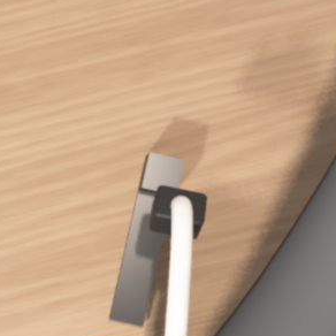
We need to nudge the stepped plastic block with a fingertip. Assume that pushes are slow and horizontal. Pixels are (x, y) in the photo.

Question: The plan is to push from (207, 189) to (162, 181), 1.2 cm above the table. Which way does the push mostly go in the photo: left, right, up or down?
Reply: left

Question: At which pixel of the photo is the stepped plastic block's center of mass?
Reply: (150, 217)

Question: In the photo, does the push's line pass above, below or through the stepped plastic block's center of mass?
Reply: Above it

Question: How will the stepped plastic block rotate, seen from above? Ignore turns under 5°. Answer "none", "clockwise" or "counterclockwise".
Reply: counterclockwise
